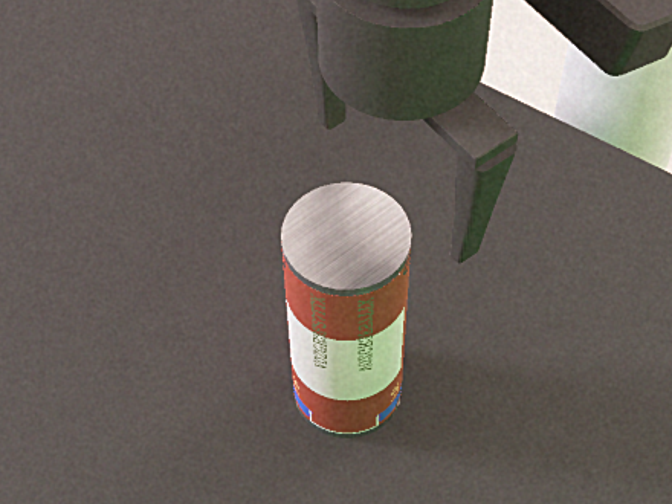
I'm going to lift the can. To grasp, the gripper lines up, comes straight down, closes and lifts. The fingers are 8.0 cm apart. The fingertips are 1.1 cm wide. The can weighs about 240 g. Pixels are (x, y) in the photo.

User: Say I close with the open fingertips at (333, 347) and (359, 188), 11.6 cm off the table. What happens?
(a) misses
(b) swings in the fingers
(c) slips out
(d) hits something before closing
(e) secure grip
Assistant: e
